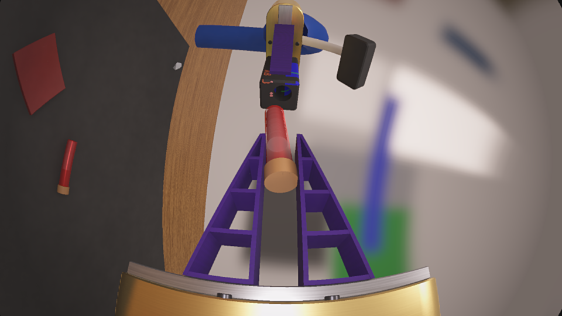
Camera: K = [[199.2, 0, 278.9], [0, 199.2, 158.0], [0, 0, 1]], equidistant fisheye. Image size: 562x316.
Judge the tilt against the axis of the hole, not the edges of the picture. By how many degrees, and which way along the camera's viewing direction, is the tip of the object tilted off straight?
7° away from the camera
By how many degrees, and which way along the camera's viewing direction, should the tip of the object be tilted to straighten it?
7° toward the camera
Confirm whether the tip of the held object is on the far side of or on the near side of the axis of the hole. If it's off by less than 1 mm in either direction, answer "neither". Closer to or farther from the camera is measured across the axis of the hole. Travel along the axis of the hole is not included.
far side
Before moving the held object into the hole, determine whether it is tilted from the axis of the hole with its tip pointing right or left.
left
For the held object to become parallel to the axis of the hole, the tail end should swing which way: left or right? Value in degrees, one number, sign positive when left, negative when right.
7
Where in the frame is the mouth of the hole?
(282, 93)
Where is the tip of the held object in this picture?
(274, 112)
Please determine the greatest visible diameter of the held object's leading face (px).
18 px
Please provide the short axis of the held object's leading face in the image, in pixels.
15 px
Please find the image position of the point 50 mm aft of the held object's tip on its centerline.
(279, 160)
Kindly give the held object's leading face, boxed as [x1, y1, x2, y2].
[265, 105, 282, 120]
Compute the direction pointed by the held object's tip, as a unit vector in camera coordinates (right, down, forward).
[-0.08, -0.70, 0.71]
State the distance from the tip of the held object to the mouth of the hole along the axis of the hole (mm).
23 mm
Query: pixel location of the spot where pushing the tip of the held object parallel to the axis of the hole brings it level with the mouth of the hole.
(276, 96)
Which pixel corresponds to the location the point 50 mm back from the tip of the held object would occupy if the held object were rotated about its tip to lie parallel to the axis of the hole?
(268, 166)
